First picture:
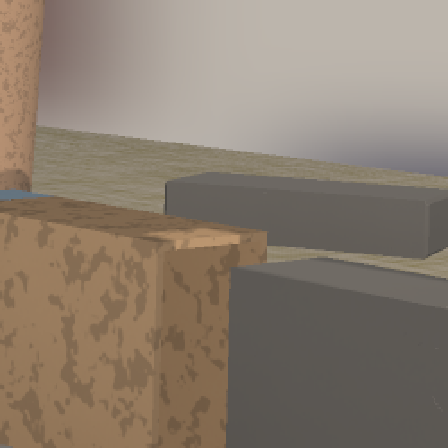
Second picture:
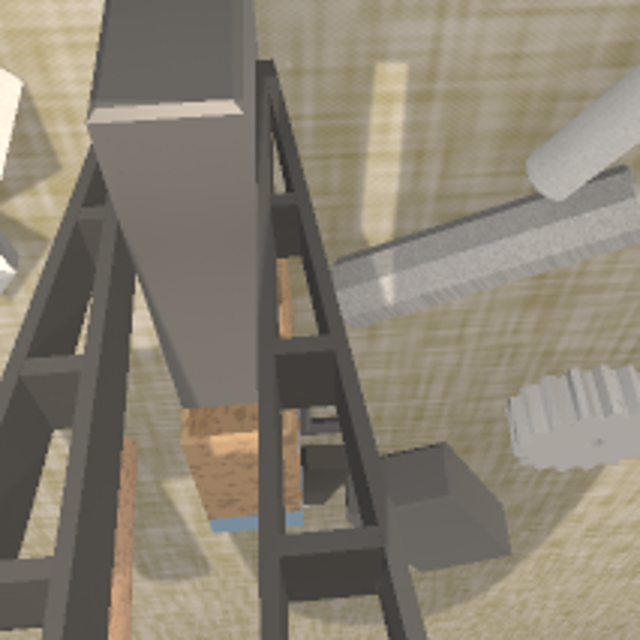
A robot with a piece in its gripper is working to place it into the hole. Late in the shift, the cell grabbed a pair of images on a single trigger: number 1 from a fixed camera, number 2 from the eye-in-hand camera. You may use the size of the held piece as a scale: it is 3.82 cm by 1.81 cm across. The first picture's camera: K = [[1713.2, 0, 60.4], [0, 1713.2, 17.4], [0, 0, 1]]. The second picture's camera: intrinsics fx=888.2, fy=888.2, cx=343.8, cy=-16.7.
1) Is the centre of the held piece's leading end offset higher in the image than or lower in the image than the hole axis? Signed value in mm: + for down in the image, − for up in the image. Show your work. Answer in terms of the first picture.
Tip at (268, 402), hole at (209, 385)
Gap along the axis ≈ 11.2 mm
Pushed straight in, it lands at (209, 386)
Its miss has a component of 1.1 px down in the image
Scale that way ≈ 7.3 px/mm
Offset = 1.1 / 7.3 = 0.2 mm
Answer: 0.2
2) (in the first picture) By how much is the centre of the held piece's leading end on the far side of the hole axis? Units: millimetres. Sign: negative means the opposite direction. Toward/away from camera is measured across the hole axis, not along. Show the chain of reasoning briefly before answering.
The first picture: tip at (268, 402), hole at (209, 385)
The second picture: tip at (233, 308), hole at (237, 333)
Let g be the gap along the axis, d the offset away from the first picture's camera, and s the offset downward in the first picture
s ≈ 0.1 mm
In the first picture it looks 8.0 mm out along the axis: 0.72 g + 0.69 d = 8.0
In the second picture it looks 0.1 mm across the axis (right is positive): -0.88 d + 0.47 s = 0.1
Solving: g = 11.2 mm, d = -0.1 mm
Answer: -0.1
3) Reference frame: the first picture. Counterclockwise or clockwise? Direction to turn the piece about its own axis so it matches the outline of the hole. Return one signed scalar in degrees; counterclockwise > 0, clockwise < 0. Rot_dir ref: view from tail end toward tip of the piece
0
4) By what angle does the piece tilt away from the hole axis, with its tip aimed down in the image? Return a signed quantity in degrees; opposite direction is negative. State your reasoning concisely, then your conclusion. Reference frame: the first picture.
Tip at (268, 402)
20 mm back along its center line: (384, 434)
If it were straight, that would be at (384, 434)
The difference has a component of 0.1 px up in the image
At about 8.13 px/mm, that's 0.1 / 8.13 = 0.0 mm
Its tail end leans asin(0.0 / 20) = 0° that way
Answer: 0
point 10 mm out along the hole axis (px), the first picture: (261, 399)
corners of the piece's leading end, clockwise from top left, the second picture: (197, 230), (270, 225), (275, 397), (189, 404)
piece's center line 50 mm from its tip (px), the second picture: (205, 163)
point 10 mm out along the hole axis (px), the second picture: (233, 311)
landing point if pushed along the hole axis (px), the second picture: (238, 333)
